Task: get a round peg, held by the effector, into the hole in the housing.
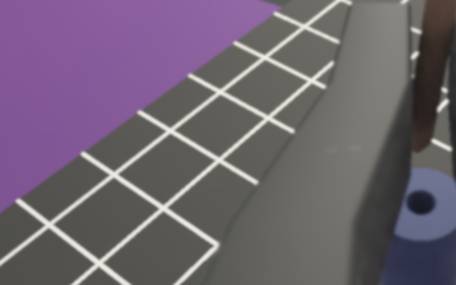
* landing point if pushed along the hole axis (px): (415,189)
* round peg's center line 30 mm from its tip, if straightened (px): (419,15)
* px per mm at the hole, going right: 5.4
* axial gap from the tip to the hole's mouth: 11.2 mm
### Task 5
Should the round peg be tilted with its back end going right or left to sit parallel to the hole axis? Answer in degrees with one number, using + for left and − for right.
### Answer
6
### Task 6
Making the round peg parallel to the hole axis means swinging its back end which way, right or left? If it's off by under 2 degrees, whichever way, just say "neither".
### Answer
left
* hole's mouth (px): (420,202)
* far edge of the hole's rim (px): (421,191)
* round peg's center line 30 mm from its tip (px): (439,17)
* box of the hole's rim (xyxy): [406, 191, 434, 214]
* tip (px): (416,148)
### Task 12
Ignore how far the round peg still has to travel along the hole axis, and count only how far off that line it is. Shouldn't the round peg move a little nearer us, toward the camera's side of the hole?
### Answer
Yes
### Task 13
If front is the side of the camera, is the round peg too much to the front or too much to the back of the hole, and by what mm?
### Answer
Too much to the back, 3.1 mm.
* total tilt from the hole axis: 6 degrees
